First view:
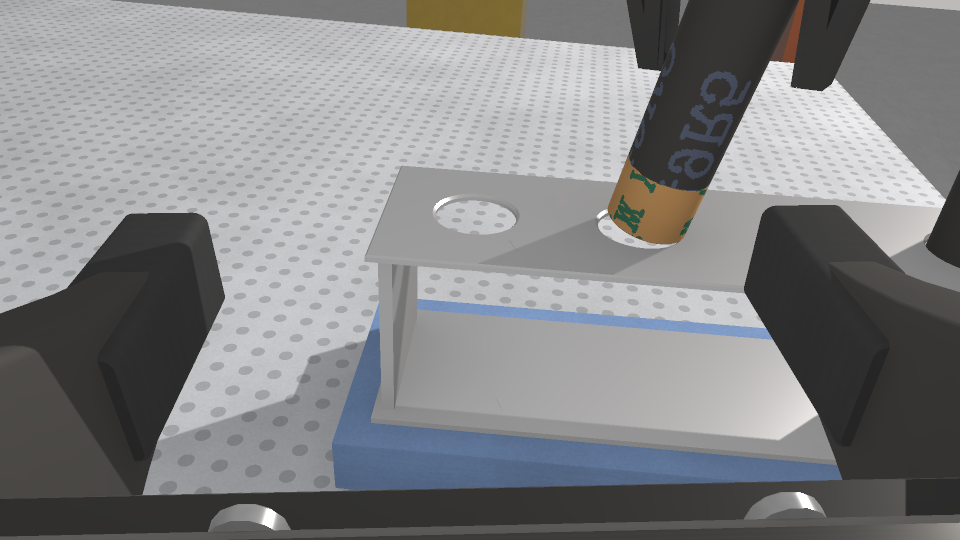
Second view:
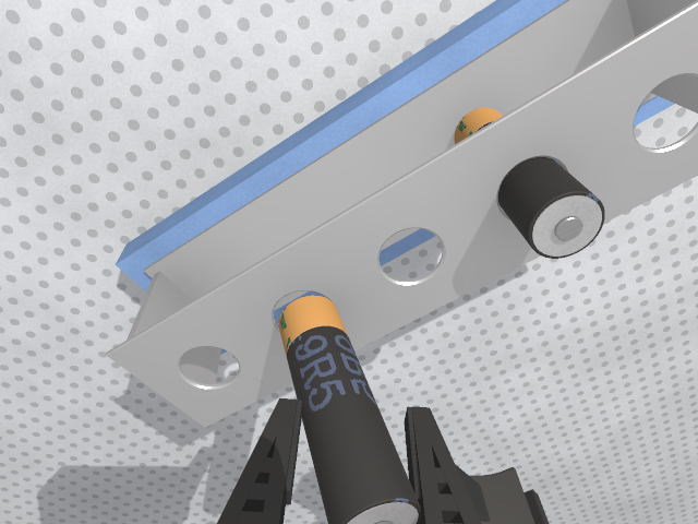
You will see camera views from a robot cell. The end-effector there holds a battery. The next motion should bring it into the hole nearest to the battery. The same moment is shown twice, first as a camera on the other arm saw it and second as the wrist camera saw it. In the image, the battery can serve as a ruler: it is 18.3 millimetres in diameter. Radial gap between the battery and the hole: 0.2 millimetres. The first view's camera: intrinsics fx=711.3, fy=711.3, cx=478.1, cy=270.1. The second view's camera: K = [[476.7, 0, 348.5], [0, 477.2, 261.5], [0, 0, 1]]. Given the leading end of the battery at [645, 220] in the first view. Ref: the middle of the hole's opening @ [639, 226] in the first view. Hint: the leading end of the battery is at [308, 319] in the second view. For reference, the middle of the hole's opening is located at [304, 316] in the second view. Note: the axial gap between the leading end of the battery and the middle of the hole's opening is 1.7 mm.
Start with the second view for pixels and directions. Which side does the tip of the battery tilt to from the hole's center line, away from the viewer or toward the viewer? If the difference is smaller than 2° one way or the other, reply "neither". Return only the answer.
neither

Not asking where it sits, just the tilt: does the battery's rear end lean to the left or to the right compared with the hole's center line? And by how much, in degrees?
11° right
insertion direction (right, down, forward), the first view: [-0.05, 0.84, 0.54]
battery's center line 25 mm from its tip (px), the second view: [328, 379]
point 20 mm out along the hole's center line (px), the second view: [305, 364]
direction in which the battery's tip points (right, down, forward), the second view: [-0.28, -0.53, 0.80]
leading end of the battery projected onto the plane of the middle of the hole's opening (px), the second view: [308, 315]
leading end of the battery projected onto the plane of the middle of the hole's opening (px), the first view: [644, 227]
